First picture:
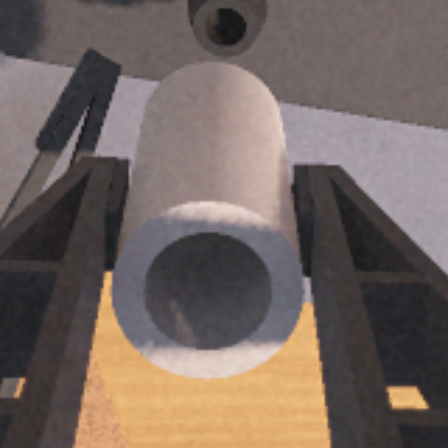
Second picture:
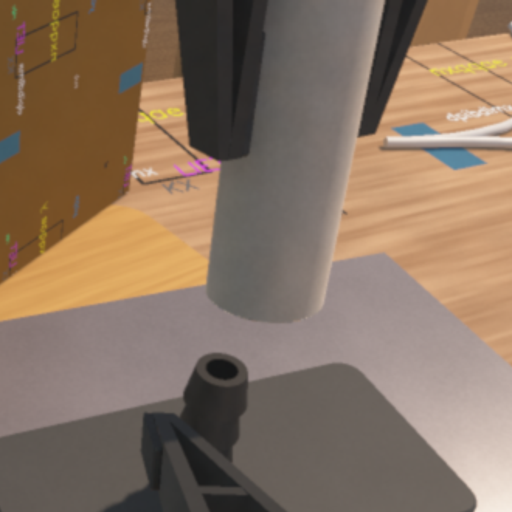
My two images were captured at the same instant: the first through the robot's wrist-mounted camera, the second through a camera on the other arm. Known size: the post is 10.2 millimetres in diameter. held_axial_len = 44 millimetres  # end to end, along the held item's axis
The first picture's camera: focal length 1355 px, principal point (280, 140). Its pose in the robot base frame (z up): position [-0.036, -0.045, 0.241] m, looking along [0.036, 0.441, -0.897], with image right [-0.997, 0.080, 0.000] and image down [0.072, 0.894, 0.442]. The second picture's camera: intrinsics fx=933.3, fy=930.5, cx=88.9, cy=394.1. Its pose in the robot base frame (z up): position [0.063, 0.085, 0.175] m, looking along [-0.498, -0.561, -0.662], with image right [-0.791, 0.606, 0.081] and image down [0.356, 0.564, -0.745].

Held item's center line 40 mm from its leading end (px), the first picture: (208, 272)
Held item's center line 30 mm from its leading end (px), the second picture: (300, 69)
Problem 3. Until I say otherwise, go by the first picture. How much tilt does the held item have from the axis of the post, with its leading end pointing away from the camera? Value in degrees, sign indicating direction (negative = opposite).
8
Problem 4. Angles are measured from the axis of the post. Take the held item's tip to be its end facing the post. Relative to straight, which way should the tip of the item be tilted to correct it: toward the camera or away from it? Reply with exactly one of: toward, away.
toward
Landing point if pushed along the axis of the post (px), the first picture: (218, 67)
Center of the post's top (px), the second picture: (222, 369)
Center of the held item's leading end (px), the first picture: (211, 129)
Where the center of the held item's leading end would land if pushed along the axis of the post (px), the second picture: (239, 392)
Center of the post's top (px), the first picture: (225, 27)
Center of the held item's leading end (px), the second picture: (263, 295)
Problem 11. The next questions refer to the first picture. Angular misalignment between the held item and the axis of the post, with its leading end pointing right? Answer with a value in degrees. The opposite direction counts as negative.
-1
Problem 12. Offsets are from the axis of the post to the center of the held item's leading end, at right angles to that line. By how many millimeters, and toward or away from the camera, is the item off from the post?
5.5 mm away from the camera.
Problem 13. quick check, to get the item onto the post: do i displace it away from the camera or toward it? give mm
toward the camera, 5.5 mm
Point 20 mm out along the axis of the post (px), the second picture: (247, 258)
